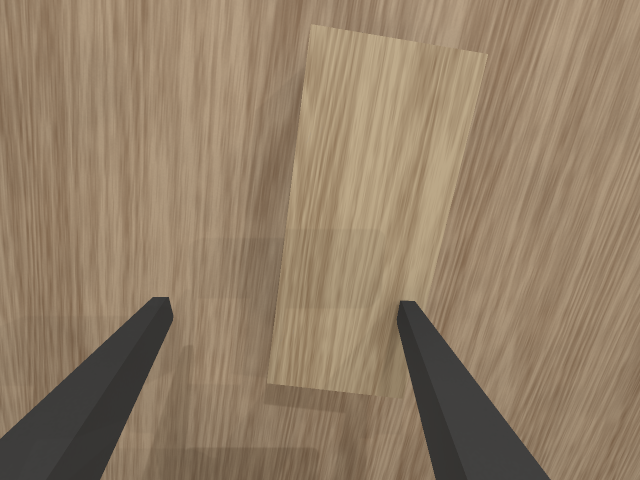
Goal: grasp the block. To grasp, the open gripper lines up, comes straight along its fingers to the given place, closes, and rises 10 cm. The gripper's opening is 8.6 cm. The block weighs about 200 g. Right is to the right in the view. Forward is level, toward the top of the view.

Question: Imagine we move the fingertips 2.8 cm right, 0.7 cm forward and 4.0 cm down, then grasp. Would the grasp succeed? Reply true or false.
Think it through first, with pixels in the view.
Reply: Open fingertips: (261, 256) and (438, 259)
Their height above the table: 0.7 cm
Way in: clear.
The fingers overlap it by 4.1 cm from their tips.
Width at the pads: 5.9 cm
Once gripped, the pads press on it about 5° from head-on.
Weight: about 200 g
Center of mass: (356, 225)
The pads can hold that.
Answer: true

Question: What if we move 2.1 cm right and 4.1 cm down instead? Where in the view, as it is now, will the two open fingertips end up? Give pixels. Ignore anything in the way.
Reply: (246, 269) and (420, 272)

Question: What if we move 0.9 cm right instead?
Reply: (196, 306) and (422, 309)
